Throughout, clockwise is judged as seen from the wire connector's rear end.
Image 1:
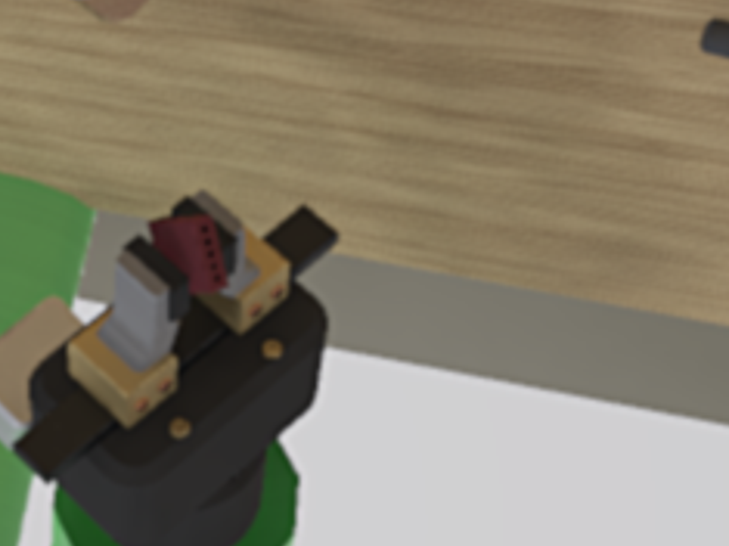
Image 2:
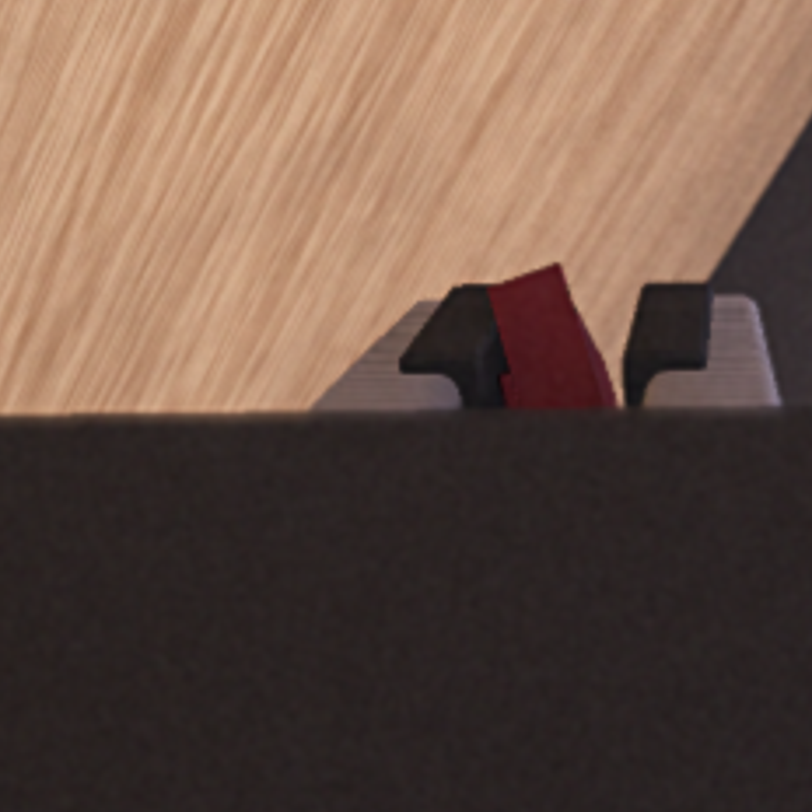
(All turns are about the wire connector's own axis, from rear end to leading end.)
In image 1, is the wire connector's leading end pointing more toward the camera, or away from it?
Toward

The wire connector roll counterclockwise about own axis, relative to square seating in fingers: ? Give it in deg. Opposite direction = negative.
20

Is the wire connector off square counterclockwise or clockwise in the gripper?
Counterclockwise
